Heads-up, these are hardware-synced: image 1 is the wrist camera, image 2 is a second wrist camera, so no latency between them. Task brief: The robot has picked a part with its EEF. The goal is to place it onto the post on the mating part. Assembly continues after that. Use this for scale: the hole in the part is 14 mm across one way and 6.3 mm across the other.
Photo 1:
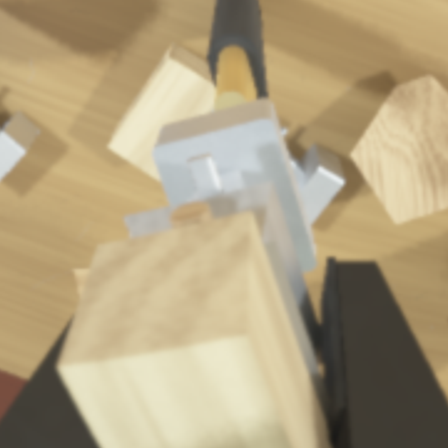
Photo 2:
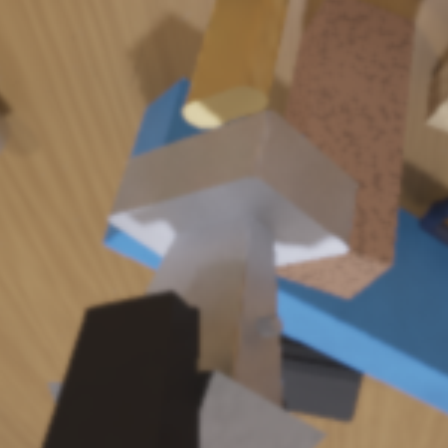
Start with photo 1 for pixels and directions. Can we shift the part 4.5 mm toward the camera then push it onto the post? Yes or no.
No. Turn the part 3 degrees clockwise, as seen from its tail end. Then make that move, and push it straight on.
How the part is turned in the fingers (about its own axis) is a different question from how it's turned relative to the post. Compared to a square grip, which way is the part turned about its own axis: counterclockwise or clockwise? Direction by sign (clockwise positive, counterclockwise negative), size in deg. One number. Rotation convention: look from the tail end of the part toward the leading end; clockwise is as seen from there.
-19
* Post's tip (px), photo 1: (236, 128)
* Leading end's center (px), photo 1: (238, 184)
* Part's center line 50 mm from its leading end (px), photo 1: (223, 421)
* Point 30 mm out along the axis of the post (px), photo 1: (235, 224)
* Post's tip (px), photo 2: (224, 107)
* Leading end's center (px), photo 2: (239, 171)
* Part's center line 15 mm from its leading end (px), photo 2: (211, 283)
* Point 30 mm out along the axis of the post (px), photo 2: (171, 318)
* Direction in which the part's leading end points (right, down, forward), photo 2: [0.23, -0.82, 0.53]
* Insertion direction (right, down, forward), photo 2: [0.21, -0.80, 0.56]
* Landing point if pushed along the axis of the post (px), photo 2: (254, 102)
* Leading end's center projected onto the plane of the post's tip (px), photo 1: (238, 154)
